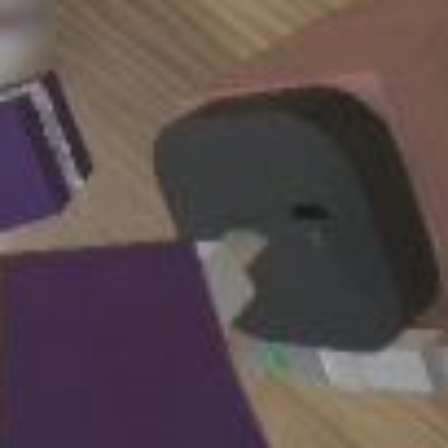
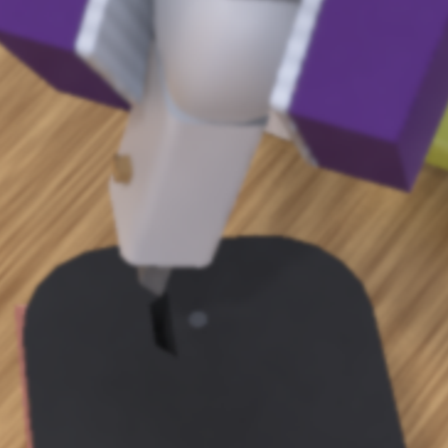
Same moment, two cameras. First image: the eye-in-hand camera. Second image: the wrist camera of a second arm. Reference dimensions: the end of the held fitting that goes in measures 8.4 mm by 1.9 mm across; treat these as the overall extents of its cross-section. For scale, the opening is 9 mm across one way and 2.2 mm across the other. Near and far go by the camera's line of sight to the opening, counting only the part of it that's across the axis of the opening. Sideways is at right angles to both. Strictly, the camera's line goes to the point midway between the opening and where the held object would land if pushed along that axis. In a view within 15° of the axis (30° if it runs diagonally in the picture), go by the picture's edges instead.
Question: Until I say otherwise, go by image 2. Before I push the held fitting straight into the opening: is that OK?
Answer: No. Swing the held fitting's back end 11.5° left and 2.2° closer to the camera, pivoting on its tip. Move the held fitting 2.1 mm right and 1.1 mm farther from the camera. Then guide it straight in.
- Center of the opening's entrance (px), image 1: (309, 211)
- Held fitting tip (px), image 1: (244, 236)
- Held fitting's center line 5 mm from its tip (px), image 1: (221, 260)
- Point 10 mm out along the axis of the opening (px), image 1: (260, 246)
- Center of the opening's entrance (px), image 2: (162, 324)
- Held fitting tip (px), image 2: (145, 264)
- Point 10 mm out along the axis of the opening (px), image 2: (166, 264)
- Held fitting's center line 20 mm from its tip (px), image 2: (196, 118)
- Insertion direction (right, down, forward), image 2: [-0.02, 0.46, 0.89]
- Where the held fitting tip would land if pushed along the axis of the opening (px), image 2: (142, 331)
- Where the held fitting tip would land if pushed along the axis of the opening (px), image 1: (300, 197)
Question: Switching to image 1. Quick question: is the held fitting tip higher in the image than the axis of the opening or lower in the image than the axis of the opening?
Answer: Higher
